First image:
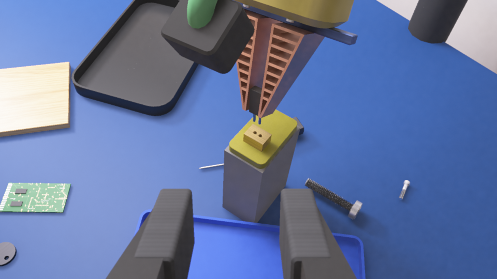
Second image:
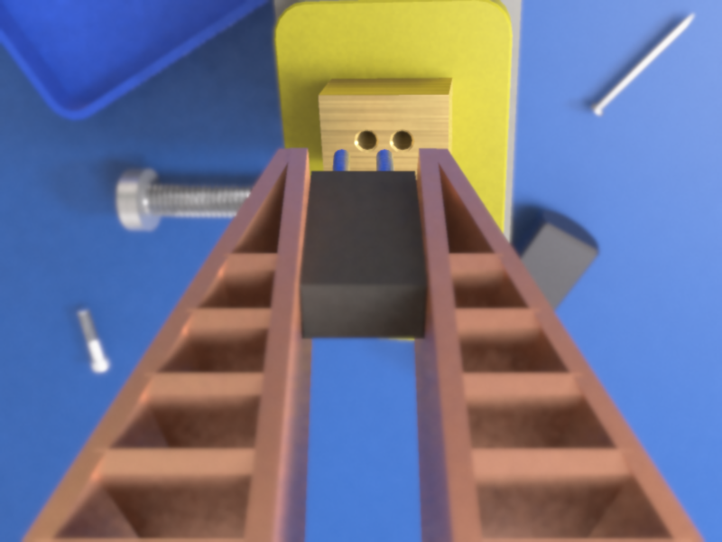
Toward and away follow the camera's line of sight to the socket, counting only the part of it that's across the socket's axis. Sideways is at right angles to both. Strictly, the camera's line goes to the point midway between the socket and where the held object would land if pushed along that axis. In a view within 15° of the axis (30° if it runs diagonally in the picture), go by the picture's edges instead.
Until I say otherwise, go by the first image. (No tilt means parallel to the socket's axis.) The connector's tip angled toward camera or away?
toward
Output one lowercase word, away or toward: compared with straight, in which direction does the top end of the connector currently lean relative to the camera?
away
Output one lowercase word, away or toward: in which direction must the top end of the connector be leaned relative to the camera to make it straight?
toward
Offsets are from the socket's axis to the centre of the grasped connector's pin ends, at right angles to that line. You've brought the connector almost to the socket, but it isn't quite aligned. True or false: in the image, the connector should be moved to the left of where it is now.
False
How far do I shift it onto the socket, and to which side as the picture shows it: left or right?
1.9 mm to the right
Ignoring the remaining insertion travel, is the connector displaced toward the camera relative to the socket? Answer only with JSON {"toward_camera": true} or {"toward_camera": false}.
{"toward_camera": true}
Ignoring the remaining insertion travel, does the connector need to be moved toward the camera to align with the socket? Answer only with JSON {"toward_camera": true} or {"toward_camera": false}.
{"toward_camera": false}
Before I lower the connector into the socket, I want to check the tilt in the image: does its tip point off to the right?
Yes
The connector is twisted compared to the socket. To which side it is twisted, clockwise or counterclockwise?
Clockwise
